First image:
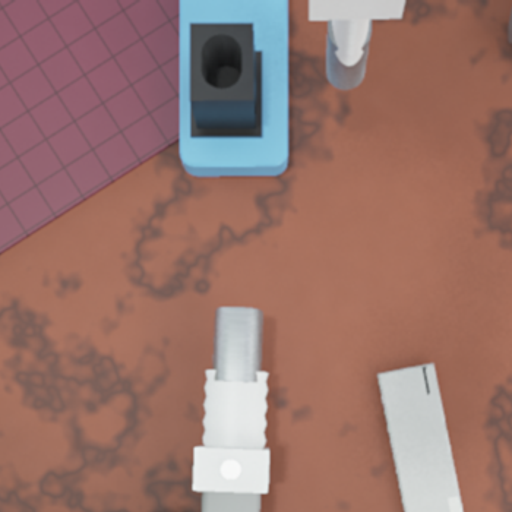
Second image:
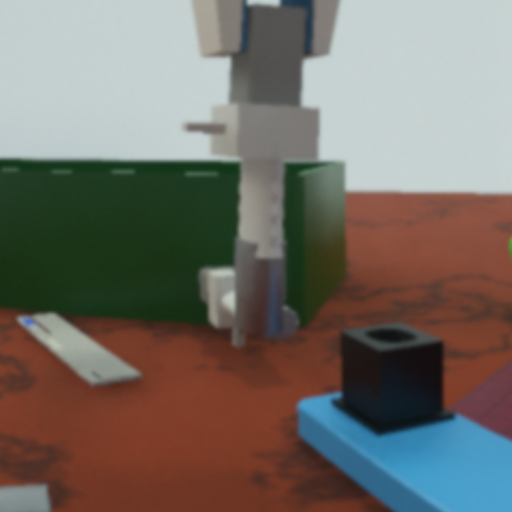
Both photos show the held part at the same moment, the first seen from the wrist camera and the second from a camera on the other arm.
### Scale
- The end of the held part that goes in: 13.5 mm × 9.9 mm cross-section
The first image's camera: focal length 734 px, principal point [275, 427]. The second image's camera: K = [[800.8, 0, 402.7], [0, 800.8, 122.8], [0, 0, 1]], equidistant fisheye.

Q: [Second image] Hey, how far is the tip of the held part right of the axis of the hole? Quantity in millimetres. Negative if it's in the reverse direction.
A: -31

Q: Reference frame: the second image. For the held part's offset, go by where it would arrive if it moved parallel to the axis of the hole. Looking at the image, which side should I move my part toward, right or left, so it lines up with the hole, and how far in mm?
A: Right, 31 mm

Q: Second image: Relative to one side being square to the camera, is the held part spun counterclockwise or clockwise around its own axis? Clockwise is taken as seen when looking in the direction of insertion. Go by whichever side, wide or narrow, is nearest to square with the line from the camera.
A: Counterclockwise

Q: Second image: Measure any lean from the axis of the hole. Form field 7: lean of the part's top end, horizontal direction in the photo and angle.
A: Right, 2°

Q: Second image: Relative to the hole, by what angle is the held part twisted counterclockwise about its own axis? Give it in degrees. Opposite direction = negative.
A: 0

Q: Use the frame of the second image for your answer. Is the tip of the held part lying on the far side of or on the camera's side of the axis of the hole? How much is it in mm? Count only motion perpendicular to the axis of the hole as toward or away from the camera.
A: Camera's side, 10 mm

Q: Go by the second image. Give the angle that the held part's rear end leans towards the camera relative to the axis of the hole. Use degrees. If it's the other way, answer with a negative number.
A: -1

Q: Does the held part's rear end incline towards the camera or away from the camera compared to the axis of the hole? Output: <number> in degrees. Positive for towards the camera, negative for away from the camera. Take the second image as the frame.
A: -1
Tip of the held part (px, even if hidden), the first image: [345, 65]
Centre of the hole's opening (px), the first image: [221, 61]
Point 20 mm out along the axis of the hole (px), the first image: [215, 19]
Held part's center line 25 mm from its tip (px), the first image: [351, 9]
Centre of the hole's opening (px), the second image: [390, 335]
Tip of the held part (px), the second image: [258, 327]
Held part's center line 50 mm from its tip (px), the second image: [264, 106]
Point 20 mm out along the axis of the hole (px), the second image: [390, 254]
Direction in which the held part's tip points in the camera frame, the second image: [-0.03, 1.00, -0.03]
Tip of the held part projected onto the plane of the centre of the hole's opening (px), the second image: [259, 348]
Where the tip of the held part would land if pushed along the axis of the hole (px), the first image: [343, 74]

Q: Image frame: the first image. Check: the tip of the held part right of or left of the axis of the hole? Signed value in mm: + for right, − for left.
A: 32

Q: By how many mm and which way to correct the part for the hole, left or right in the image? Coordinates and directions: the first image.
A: 32 mm left

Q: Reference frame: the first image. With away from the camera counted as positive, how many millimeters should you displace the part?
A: 3 mm
